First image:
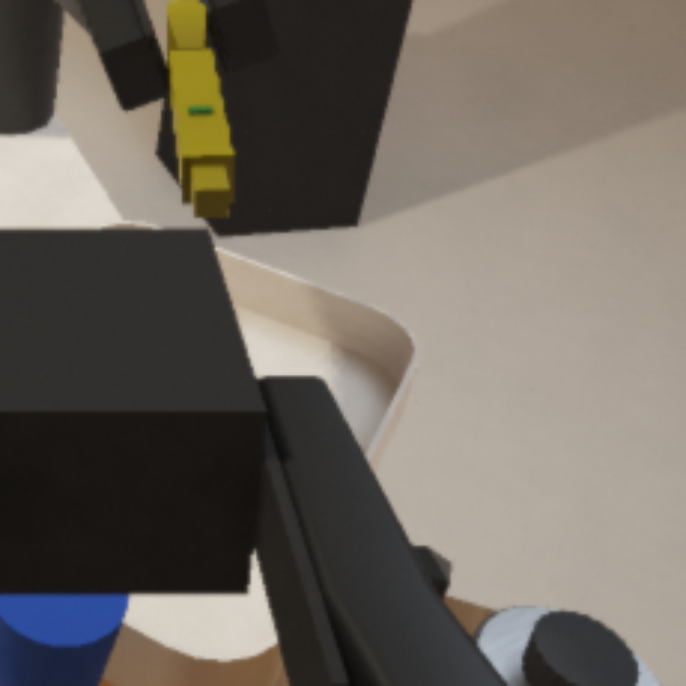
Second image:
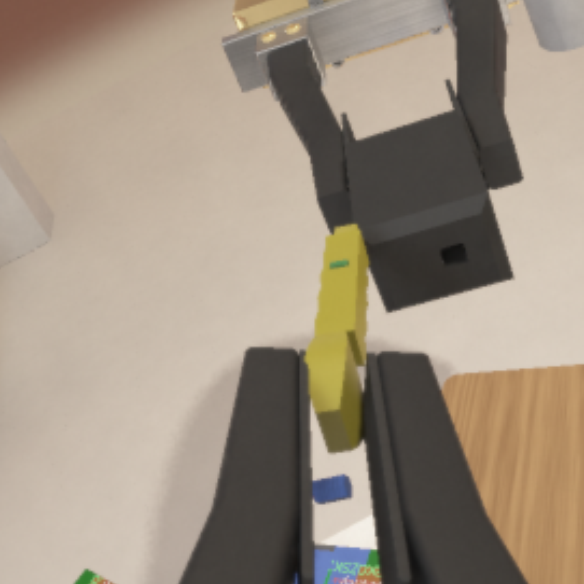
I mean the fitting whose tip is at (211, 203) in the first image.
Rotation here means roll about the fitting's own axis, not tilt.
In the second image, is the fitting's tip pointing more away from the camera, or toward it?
away
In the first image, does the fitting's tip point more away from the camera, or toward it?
toward
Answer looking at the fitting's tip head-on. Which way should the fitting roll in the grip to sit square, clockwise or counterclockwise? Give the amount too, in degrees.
18 deg counterclockwise
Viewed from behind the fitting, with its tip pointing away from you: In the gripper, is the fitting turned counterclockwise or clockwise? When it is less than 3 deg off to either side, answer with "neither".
counterclockwise
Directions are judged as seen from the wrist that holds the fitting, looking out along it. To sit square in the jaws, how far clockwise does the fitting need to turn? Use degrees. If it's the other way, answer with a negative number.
18
